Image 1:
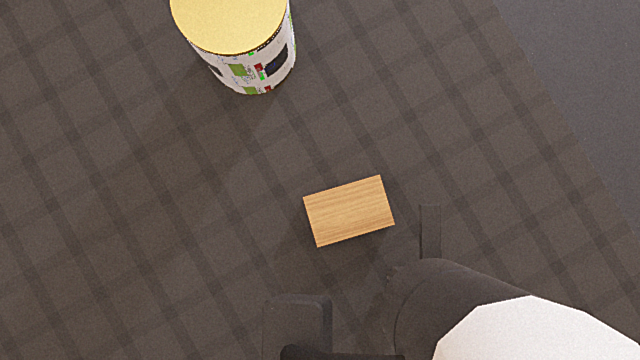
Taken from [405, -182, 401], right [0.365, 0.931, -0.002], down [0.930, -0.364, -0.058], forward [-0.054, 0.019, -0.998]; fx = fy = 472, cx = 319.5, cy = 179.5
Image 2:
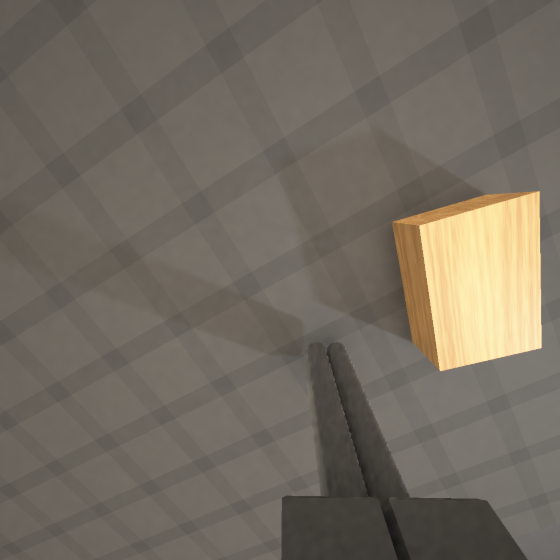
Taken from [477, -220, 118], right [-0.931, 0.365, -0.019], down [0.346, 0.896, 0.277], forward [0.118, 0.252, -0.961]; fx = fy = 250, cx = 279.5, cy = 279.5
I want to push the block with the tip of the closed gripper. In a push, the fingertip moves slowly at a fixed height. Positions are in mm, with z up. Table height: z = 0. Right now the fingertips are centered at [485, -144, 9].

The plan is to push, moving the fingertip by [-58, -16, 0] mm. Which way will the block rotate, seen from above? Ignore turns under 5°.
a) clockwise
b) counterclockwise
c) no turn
c

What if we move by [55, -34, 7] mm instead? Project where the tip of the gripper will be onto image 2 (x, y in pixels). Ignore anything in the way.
[191, 347]

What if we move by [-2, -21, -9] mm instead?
[313, 316]

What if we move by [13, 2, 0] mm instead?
[302, 372]
